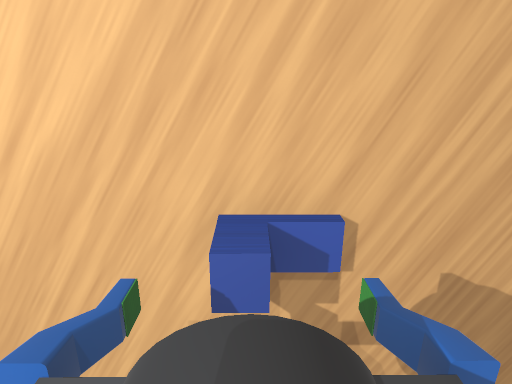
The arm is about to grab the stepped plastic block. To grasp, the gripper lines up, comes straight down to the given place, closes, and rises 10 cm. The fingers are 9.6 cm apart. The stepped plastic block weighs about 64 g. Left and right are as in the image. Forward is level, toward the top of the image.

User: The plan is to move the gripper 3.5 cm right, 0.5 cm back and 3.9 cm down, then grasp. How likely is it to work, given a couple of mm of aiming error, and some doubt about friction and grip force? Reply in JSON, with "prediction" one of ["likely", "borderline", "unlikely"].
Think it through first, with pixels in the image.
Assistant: Open fingertips: (227, 258) and (400, 258)
Their height above the table: 3.1 cm
Way in: a finger hits the stepped plastic block at (224, 291).
Answer: {"prediction": "unlikely"}

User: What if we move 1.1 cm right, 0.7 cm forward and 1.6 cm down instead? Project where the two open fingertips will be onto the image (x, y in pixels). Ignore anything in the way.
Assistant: (172, 260) and (373, 260)

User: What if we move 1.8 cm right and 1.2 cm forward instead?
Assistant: (178, 269) and (404, 268)
